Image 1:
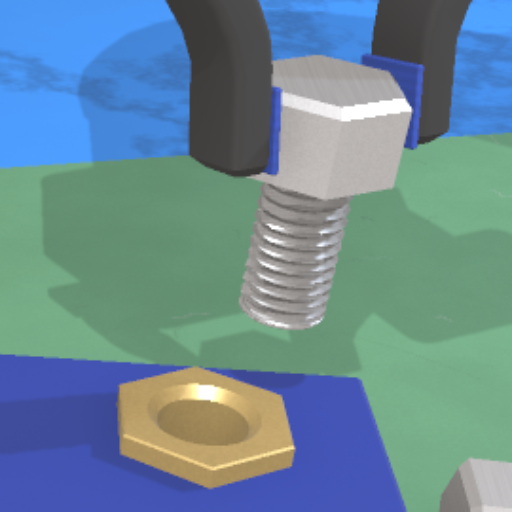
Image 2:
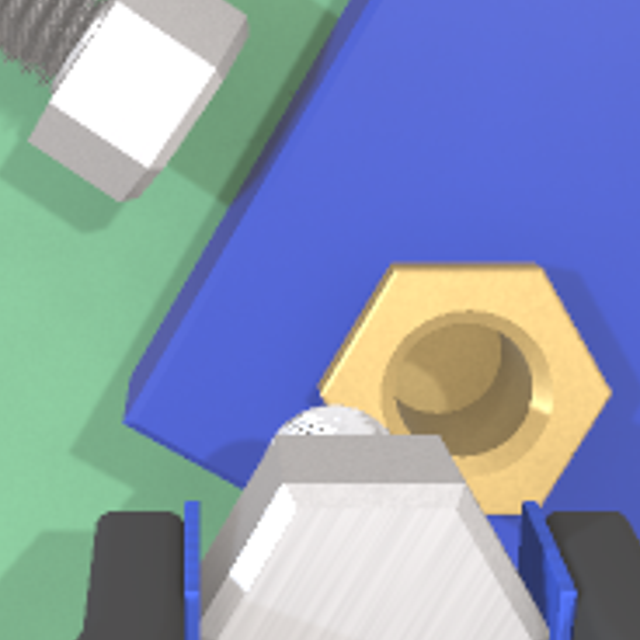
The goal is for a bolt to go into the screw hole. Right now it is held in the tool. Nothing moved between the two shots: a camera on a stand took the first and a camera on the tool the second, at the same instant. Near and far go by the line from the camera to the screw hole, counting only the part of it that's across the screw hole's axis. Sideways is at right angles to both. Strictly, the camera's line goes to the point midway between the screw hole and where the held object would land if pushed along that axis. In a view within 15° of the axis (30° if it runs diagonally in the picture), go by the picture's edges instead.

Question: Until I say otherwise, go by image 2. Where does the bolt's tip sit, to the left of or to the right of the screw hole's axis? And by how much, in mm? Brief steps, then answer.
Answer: Tip at x=332, y=472, screw hole at x=466, y=394
Gap along the axis ≈ 16.1 mm
Pushed straight in, it lands at x=320, y=429
Its miss has a component of 147.3 px left
Scale that way ≈ 8.32 px/mm
Offset = 147.3 / 8.32 = 17.7 mm
=> Left, 17.7 mm
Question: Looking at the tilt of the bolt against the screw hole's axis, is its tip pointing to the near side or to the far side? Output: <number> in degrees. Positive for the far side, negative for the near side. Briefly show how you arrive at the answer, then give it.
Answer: Tip at x=332, y=472
30 mm back along its center line: x=357, y=572
If it were straight, that would be at x=363, y=581
The difference has a component of 11.1 px to the near side
At about 10.67 px/mm, that's 11.1 / 10.67 = 1.0 mm
Its tail end leans asin(1.0 / 30) = 2° that way, so its tip points to the far side
=> 2
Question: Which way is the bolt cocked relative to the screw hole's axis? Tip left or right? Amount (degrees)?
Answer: 0°
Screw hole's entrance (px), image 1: x=204, y=414
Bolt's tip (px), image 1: x=280, y=310
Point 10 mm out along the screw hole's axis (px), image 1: x=211, y=367
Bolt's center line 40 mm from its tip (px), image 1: x=324, y=108
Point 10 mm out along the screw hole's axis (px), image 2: x=483, y=418
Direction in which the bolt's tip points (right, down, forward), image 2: [0.02, -0.11, 0.99]
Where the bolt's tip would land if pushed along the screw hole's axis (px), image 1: x=268, y=383
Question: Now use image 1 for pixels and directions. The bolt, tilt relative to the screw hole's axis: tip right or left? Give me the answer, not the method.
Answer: Left
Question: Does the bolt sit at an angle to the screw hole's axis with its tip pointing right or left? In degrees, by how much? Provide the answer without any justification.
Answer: Left, 2°
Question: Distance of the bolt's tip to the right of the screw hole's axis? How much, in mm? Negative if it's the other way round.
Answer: 10.6
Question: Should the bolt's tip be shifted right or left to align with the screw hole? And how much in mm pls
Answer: Left, 10.6 mm
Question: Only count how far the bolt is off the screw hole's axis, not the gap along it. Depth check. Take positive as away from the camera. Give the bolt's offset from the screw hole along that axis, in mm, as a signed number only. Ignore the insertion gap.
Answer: +14.6
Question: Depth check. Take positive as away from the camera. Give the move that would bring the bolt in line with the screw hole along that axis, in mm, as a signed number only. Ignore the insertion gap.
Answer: -14.6
